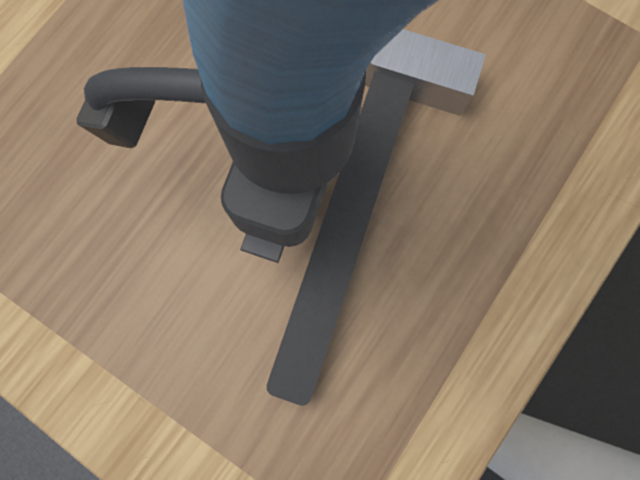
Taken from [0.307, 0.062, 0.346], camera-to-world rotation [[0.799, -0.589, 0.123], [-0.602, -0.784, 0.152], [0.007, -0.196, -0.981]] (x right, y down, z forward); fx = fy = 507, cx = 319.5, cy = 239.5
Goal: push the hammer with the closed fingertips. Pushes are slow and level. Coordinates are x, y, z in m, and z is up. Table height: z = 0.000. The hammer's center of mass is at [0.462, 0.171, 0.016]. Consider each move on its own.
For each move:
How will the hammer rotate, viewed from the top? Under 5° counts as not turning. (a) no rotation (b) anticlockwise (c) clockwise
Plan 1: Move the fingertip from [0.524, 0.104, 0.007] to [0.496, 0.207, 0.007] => b
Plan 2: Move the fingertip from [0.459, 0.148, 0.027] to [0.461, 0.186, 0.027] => a
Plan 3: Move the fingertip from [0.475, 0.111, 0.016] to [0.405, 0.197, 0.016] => c
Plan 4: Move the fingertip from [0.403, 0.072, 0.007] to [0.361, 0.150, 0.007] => c
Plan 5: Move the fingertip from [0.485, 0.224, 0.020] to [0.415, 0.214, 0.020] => b
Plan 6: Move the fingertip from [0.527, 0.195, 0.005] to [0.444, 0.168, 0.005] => a
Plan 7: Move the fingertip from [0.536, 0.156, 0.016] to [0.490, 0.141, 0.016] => c
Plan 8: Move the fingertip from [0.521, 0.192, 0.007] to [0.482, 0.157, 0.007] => c
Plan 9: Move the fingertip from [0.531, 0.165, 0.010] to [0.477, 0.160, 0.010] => c
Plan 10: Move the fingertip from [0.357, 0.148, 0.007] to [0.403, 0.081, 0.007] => b
